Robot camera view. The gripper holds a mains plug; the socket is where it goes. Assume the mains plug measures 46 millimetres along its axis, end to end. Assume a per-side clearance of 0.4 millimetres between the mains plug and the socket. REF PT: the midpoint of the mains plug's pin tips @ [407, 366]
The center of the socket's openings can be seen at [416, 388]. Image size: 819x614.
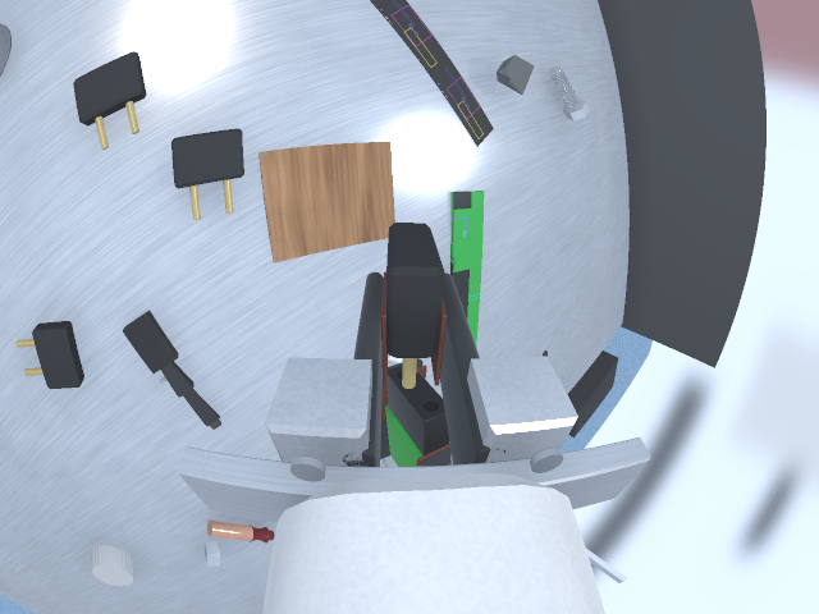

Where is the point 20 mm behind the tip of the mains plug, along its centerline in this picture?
[409, 318]
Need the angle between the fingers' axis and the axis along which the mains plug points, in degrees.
90
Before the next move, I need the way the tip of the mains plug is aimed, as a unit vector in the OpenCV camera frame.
[-0.03, 0.86, 0.51]
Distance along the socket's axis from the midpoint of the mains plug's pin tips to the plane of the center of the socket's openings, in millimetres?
6.3 mm
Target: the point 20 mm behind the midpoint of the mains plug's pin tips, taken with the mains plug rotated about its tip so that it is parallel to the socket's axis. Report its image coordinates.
[405, 316]
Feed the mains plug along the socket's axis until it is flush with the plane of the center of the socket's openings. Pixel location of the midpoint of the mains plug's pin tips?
[408, 380]
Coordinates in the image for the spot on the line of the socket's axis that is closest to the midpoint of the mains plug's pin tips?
[416, 374]
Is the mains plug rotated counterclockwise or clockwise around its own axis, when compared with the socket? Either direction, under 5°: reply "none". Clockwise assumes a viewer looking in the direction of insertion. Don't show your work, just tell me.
Clockwise
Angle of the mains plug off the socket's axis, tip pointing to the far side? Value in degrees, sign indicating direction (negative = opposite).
3
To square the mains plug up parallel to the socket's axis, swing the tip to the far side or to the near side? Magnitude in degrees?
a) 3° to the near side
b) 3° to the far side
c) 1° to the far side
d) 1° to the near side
a
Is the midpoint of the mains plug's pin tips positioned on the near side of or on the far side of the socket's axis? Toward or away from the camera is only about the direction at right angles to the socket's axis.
Far side
